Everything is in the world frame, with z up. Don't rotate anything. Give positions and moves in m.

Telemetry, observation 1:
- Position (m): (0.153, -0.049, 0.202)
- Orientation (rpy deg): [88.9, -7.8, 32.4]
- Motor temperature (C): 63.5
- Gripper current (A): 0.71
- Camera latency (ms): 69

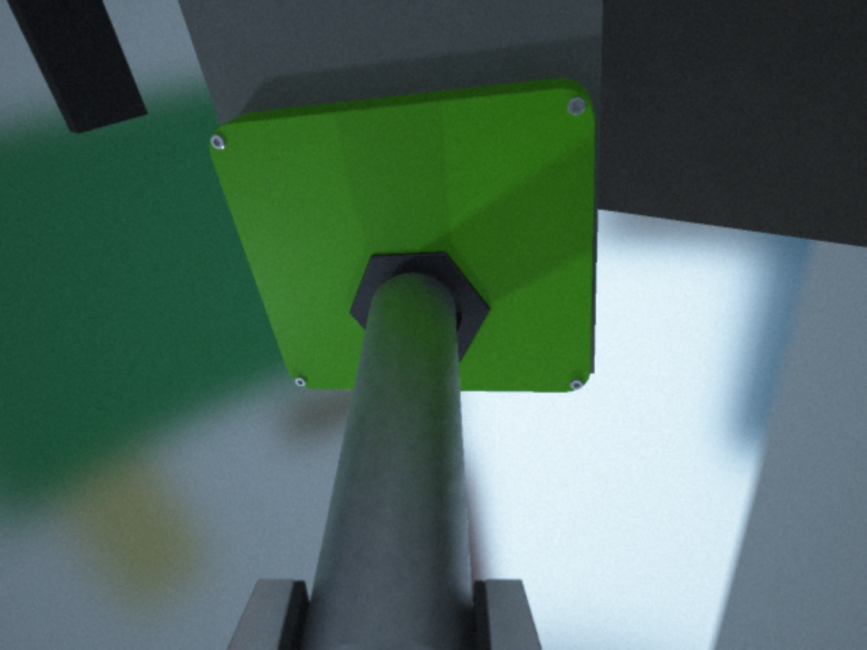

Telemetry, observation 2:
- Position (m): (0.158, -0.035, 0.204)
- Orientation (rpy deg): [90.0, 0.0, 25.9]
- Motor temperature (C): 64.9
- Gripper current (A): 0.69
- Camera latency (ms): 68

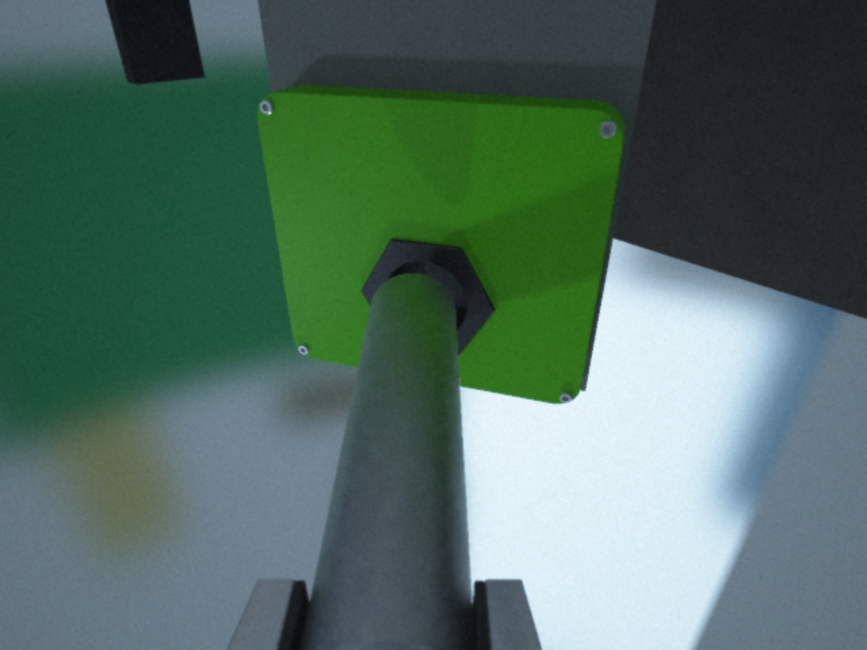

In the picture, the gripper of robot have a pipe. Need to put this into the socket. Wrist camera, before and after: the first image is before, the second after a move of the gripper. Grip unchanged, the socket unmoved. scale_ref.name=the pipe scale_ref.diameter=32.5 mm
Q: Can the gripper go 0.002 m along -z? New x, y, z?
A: (0.158, -0.035, 0.202)

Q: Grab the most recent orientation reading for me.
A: [90.0, 0.0, 25.9]
